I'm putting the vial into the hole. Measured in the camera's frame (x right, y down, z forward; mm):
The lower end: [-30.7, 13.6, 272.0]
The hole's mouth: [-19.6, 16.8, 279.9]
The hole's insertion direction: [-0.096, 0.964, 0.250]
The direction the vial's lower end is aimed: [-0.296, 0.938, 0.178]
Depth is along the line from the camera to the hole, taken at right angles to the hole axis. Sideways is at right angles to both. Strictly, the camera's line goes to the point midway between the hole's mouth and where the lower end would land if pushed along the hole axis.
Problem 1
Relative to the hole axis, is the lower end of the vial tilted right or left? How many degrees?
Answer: 12° left

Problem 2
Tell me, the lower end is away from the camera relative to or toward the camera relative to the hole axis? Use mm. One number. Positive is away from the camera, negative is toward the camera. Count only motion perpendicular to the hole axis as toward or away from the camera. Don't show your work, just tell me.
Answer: -6.1

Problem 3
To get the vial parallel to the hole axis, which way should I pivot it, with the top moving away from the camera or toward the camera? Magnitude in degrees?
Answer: 3° toward

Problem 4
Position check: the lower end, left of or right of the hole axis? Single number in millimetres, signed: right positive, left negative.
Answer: -11.9
